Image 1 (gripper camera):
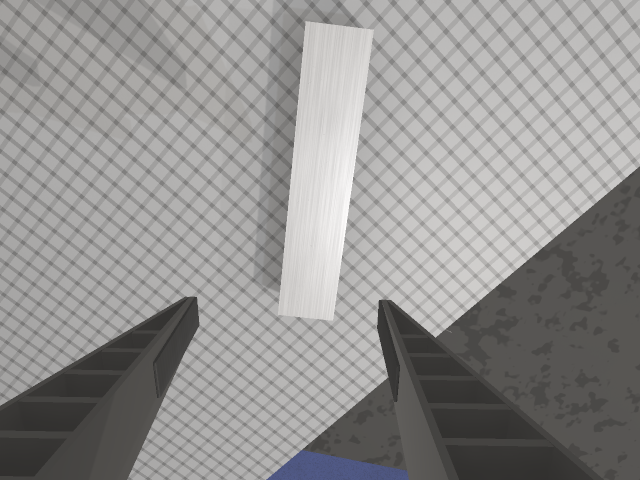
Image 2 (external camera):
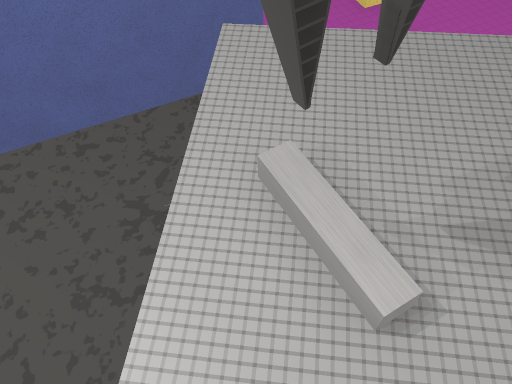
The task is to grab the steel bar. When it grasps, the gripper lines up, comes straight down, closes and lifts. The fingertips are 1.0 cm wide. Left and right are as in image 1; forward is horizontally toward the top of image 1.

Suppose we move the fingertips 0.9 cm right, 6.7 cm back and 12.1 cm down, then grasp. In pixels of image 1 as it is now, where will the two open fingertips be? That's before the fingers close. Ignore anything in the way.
(276, 315) and (365, 316)

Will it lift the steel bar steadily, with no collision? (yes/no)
no
